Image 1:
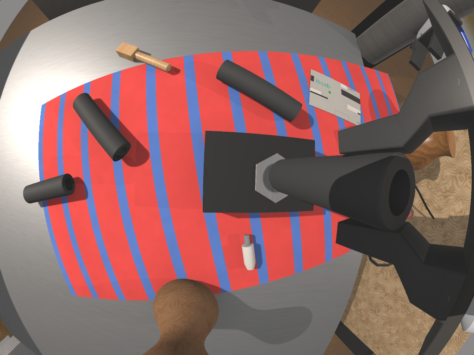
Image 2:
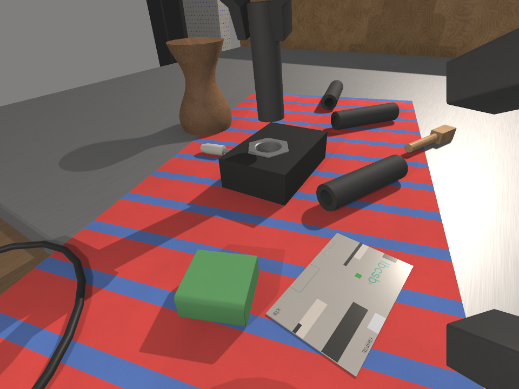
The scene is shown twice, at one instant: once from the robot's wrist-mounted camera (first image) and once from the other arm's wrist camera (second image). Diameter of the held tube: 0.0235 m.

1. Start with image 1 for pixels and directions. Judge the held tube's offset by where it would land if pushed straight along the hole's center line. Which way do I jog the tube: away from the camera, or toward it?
away
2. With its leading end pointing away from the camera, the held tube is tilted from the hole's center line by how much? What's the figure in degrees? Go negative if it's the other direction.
0
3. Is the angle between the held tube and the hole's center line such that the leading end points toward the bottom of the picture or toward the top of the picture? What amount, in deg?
4 degrees up
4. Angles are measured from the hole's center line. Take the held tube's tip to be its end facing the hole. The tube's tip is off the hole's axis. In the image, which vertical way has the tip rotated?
Up
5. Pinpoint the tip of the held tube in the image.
(284, 175)
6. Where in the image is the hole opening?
(276, 178)
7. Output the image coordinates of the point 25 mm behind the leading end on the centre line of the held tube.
(302, 178)
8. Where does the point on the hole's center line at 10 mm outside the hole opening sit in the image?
(281, 178)
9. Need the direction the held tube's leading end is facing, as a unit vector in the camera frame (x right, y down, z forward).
[-0.16, -0.06, 0.99]
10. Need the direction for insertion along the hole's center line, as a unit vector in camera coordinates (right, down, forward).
[-0.15, 0.00, 0.99]
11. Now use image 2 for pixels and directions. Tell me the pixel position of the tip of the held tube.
(271, 117)
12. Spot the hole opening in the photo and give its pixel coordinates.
(268, 146)
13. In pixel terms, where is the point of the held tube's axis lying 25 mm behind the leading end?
(269, 89)
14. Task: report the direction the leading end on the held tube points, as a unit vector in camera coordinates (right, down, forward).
[0.10, 0.84, 0.53]
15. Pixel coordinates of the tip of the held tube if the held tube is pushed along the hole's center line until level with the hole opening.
(271, 144)
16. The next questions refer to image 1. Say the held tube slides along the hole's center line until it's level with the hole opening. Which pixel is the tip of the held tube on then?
(272, 176)
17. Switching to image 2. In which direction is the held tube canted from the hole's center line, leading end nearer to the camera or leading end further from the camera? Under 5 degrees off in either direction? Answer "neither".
neither
